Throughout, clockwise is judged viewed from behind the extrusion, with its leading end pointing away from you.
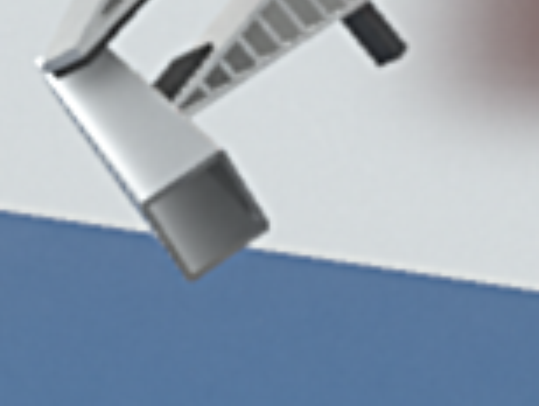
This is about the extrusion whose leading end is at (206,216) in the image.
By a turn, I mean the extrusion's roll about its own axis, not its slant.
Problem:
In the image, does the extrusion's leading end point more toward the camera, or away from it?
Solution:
toward
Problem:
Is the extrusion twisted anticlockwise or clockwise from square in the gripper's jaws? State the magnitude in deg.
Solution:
9 deg anticlockwise
